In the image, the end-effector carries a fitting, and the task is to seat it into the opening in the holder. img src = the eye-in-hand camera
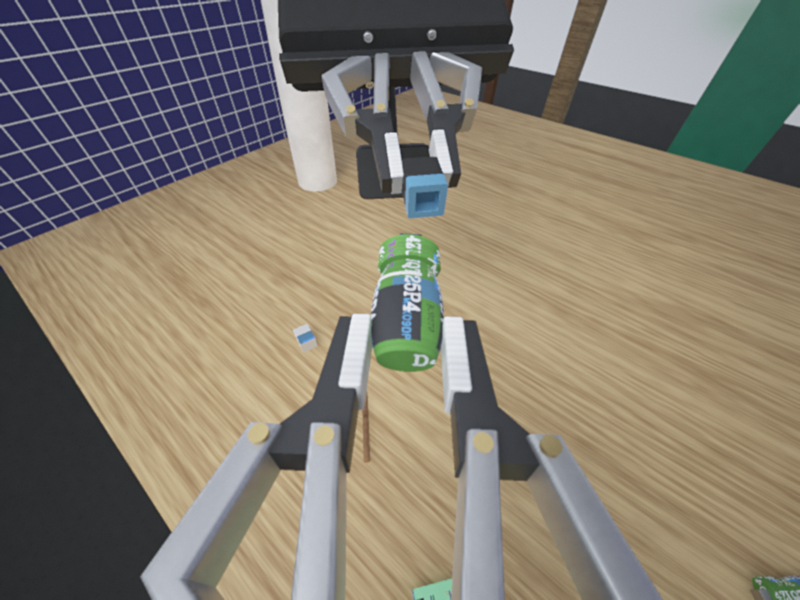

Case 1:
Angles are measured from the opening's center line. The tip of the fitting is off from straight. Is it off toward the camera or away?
away
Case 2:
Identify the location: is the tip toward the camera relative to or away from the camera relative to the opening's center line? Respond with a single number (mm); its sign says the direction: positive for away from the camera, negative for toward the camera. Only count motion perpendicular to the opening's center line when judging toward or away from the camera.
1.9
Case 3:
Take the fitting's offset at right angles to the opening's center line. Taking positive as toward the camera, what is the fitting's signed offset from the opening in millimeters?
-1.9 mm
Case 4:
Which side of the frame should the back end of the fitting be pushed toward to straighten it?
Right
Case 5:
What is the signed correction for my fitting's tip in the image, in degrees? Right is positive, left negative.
-8°
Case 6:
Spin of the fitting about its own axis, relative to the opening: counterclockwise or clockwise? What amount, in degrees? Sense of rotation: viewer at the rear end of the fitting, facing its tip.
Clockwise, 3°
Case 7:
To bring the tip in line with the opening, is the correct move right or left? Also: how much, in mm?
Right, 12.0 mm
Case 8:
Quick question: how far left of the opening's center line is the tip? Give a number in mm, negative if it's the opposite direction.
12.0
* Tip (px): x=410, y=242
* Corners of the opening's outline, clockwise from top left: x=416, y=193, x=439, y=191, x=437, y=210, x=415, y=212
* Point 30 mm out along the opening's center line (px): x=441, y=248
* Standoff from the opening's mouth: 20.1 mm
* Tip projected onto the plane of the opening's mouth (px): x=403, y=212
